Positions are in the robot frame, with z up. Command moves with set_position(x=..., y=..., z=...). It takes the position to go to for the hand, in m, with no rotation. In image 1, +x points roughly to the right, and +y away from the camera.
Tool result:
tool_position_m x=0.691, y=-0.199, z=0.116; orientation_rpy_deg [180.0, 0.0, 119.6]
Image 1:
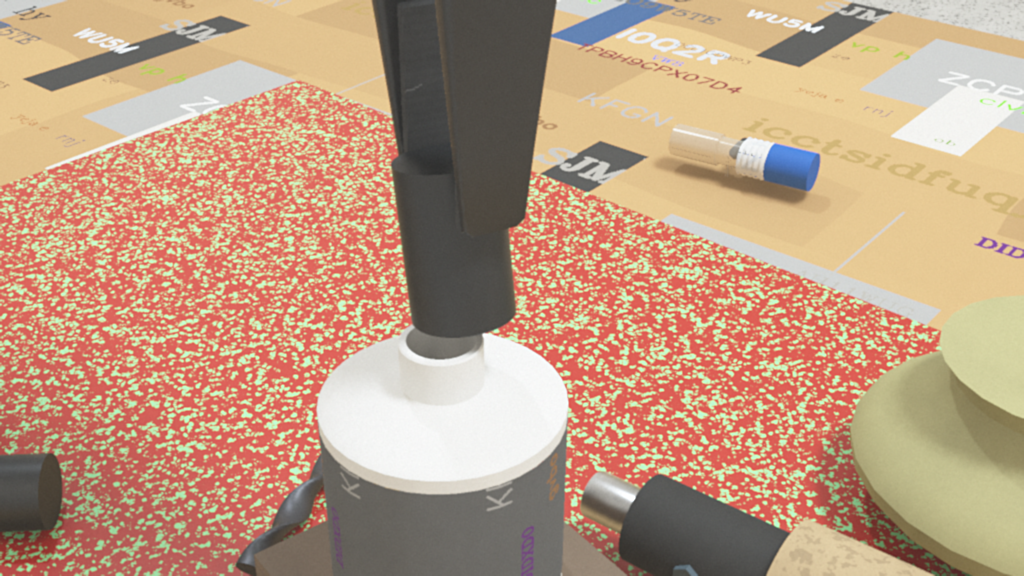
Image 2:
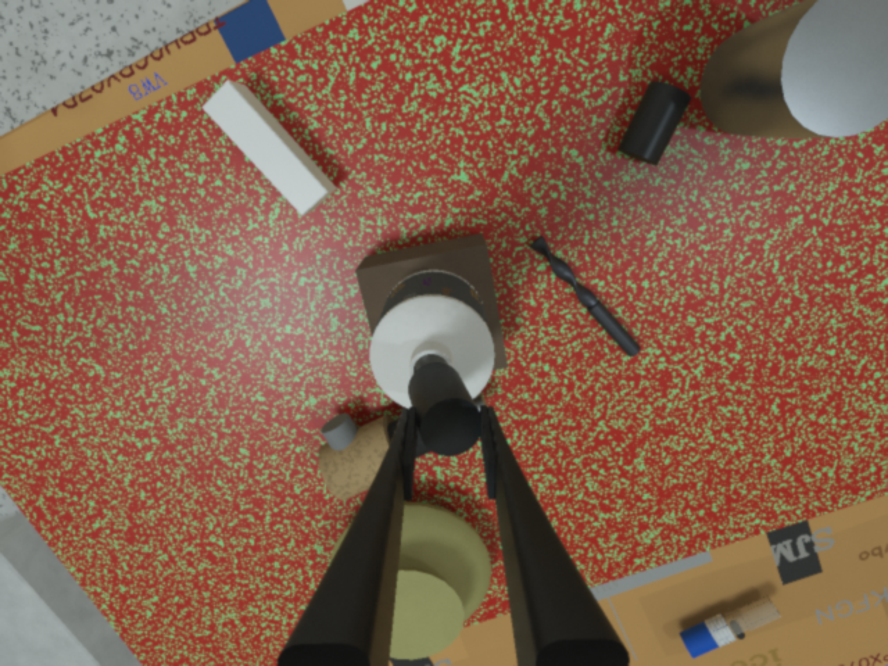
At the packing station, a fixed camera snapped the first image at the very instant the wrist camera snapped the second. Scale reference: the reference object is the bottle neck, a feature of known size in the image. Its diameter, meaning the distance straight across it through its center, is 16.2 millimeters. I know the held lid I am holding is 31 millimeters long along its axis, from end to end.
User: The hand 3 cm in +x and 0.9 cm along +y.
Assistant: set_position(x=0.721, y=-0.190, z=0.116)
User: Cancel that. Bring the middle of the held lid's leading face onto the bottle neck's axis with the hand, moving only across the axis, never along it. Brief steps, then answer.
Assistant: Now at x=0.691, y=-0.199, z=0.116
Move by x=-0.004, y=-0.004, z=0.000
x: 0.691 - 0.004 = 0.687
y: -0.199 - 0.004 = -0.203
z: 0.116 + 0.000 = 0.116
Final answer: set_position(x=0.687, y=-0.203, z=0.116)
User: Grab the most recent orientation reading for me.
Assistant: [180.0, 0.0, 119.6]
